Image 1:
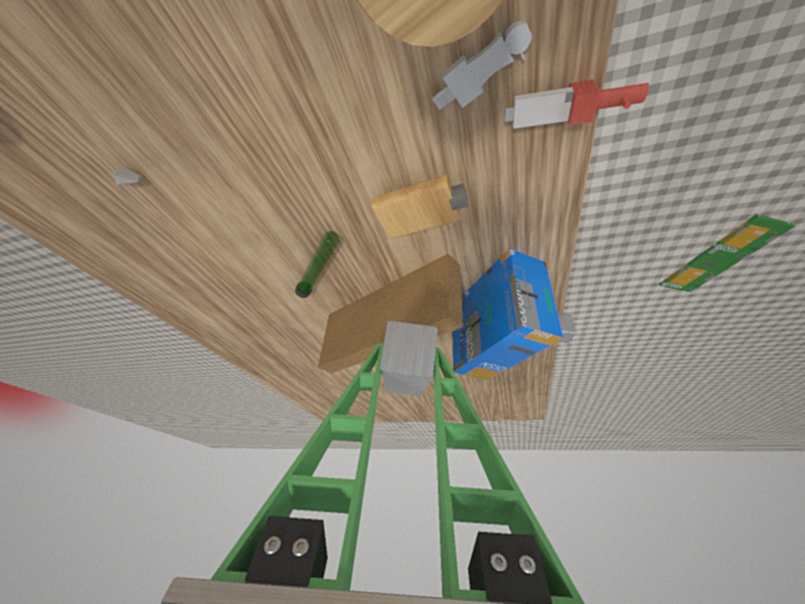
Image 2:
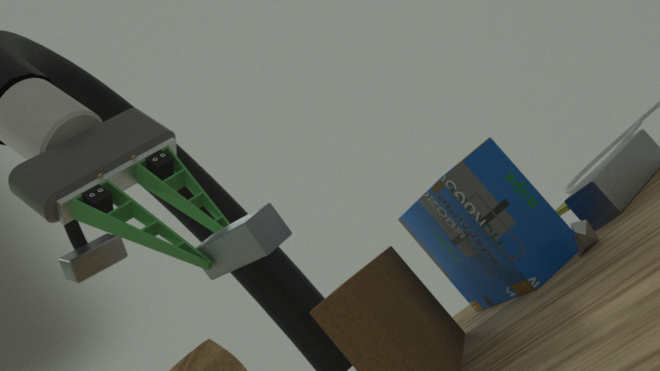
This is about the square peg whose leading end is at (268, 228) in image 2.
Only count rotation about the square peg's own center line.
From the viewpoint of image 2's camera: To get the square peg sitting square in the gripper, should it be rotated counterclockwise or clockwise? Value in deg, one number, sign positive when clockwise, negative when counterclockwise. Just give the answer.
4

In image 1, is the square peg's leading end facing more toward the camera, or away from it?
Away

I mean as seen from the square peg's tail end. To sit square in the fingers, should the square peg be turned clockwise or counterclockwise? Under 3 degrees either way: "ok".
Counterclockwise
